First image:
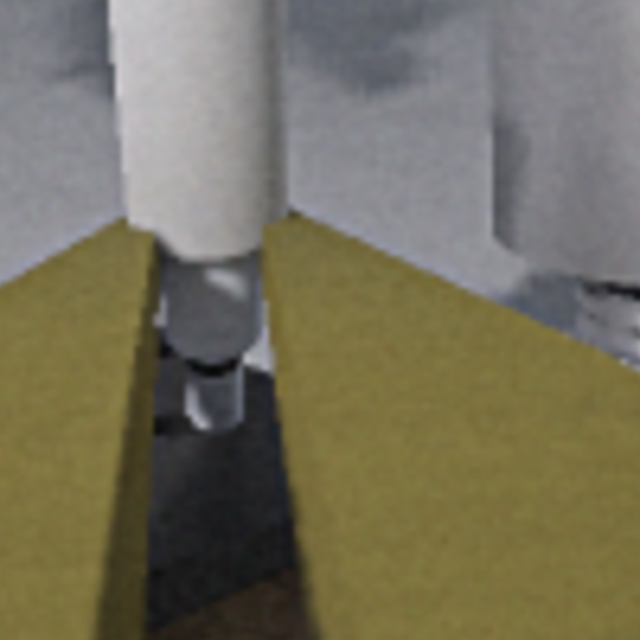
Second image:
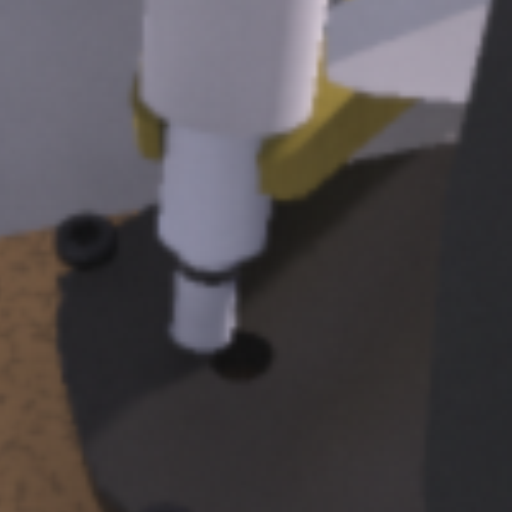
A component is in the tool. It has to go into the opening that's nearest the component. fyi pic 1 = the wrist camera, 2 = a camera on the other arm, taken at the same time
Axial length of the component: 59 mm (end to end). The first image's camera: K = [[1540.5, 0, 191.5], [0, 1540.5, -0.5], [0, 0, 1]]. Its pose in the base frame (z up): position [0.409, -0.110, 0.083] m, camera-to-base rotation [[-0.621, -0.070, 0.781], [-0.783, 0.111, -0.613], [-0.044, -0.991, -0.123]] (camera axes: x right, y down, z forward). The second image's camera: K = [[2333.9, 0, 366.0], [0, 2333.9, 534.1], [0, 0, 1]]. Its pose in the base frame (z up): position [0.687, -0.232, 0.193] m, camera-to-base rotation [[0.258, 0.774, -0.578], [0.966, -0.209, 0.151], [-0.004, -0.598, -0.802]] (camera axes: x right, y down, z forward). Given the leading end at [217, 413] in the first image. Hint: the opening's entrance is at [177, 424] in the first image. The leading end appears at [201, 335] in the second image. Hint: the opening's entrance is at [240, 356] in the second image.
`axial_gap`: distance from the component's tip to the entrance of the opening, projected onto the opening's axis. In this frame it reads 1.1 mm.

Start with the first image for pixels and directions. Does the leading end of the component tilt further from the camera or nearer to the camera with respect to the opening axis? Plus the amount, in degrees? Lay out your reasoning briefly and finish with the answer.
If it were straight, the component would be seen about 68° from end-on
It's seen about 49° from end-on
Its upper end leans 68 - 49 = 19° nearer to the camera, so its leading end points further from the camera
=> 19° further
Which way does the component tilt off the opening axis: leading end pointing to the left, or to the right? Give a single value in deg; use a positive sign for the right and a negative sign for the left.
0
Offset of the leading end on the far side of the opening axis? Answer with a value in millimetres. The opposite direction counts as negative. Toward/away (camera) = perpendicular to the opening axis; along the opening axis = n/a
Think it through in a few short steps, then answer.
The first image: leading end at [217, 413], opening at [177, 424]
The second image: leading end at [201, 335], opening at [240, 356]
Let g be the gap along the axis, d the offset away from the first image's camera, and s the offset to the right in the first image
s ≈ 4.3 mm
In the first image it looks 0.9 mm out along the axis: 0.92 g + 0.38 d - 0.01 s = 0.9
In the second image it looks 2.3 mm out along the axis: 0.66 g - 0.67 d + 0.35 s = 2.3
Solving: g = 1.1 mm, d = -0.1 mm
=> -0.1
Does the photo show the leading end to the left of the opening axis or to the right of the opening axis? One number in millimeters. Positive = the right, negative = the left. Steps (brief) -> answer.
Leading end at [217, 413], opening at [177, 424]
Gap along the axis ≈ 1.1 mm
Pushed straight in, it lands at [217, 423]
Its miss has a component of 39.8 px to the right
Scale that way ≈ 9.31 px/mm
Offset = 39.8 / 9.31 = 4.3 mm
=> 4.3
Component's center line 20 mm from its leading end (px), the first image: [209, 260]
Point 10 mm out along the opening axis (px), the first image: [173, 334]
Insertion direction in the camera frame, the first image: [0.04, 0.99, 0.12]
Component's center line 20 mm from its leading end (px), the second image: [220, 154]
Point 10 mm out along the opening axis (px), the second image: [235, 287]
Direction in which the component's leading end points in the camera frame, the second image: [-0.13, 0.80, 0.58]
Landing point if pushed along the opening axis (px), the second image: [201, 342]
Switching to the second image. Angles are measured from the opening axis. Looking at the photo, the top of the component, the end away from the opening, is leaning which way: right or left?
right
